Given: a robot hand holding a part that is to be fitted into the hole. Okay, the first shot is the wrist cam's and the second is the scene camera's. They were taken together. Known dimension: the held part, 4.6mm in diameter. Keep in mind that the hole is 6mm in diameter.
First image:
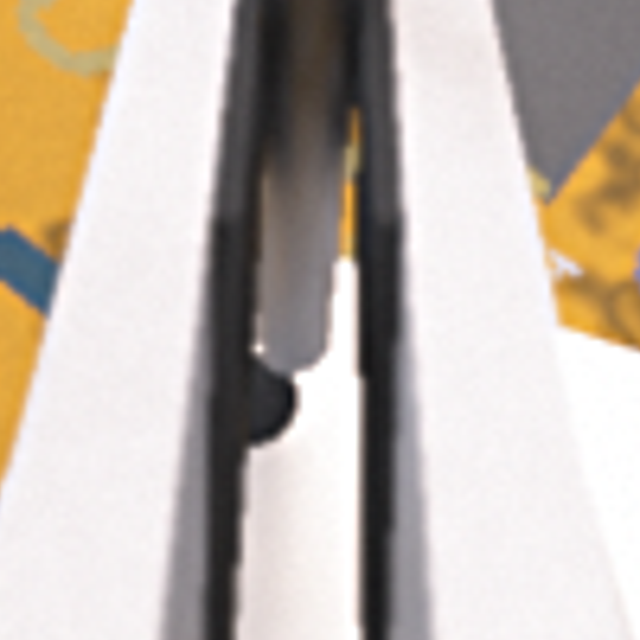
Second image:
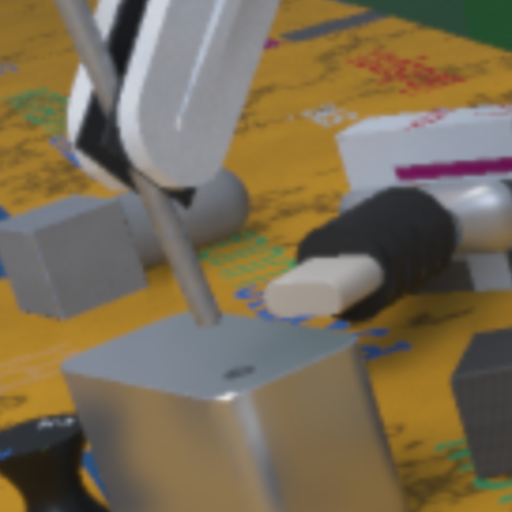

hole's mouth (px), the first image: [253, 398]
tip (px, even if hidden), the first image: [294, 344]
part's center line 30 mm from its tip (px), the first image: [310, 83]
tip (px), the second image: [211, 324]
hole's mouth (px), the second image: [240, 372]
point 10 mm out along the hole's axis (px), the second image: [222, 317]
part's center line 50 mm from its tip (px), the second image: [88, 41]
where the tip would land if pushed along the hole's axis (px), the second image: [227, 373]
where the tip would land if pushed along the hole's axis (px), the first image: [294, 393]

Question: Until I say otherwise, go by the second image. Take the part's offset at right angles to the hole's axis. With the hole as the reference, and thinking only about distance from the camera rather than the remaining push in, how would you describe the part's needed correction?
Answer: Closer to the camera

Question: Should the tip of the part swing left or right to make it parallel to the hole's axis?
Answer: left

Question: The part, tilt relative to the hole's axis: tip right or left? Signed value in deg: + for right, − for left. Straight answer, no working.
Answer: 5

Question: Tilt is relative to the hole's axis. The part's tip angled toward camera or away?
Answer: away
